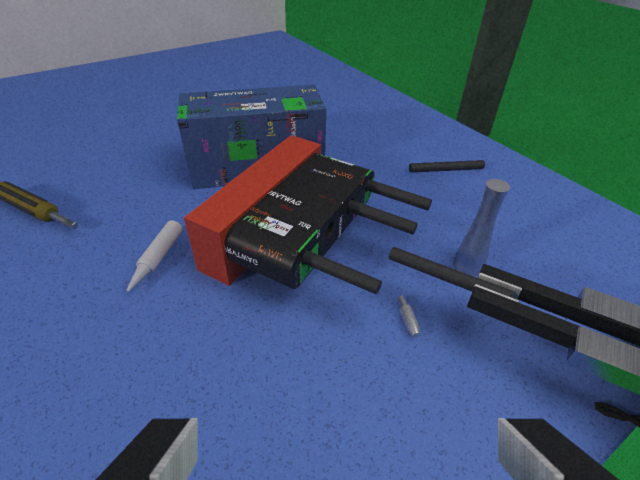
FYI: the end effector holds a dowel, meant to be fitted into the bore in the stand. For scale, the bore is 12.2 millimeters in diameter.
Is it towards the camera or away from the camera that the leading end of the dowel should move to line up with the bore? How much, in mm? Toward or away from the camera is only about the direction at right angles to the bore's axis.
Unclear from this view: somewhere between 3.0 mm towards and 7.0 mm away. I'd look again from closer, or from another side.
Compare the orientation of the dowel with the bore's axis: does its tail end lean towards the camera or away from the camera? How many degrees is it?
0 degrees
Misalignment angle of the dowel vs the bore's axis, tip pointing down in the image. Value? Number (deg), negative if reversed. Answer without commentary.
0
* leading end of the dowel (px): (391, 252)
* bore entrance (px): (330, 229)
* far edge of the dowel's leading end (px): (392, 253)
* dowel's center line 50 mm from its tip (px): (459, 279)
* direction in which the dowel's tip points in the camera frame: [-0.87, -0.35, 0.36]
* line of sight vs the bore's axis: 70 degrees
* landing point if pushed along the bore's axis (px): (330, 229)
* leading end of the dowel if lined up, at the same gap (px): (391, 253)
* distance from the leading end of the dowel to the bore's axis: 0.4 mm
